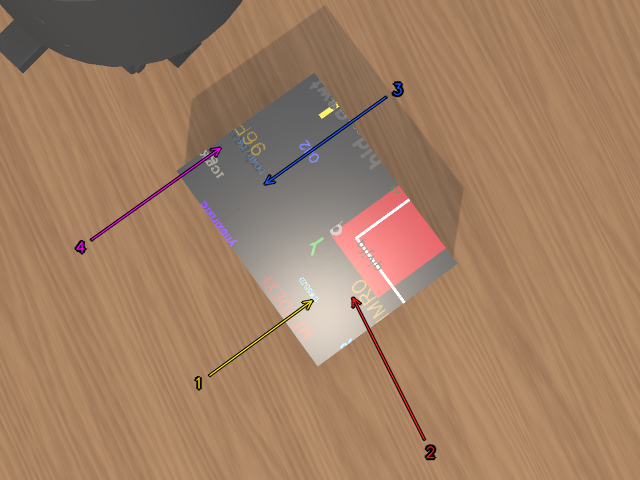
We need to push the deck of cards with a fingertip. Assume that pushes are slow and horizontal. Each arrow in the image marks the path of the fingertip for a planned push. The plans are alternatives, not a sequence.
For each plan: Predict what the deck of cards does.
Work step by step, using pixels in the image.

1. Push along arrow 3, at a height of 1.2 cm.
Center of mass: (316, 220)
Path: (385, 97) to (265, 183)
Looking along the push, its line passes 2.4 cm right of the center of mass.
Pushing on the right turns it counterclockwise.
Answer: It slides, and turns counterclockwise by about 40° (seen from above).

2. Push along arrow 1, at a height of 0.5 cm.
Center of mass: (316, 220)
Path: (209, 375) to (311, 301)
Looking along the push, its line passes 2.5 cm right of the center of mass.
Pushing on the right turns it counterclockwise.
Answer: It slides, and turns counterclockwise by about 15° (seen from above).
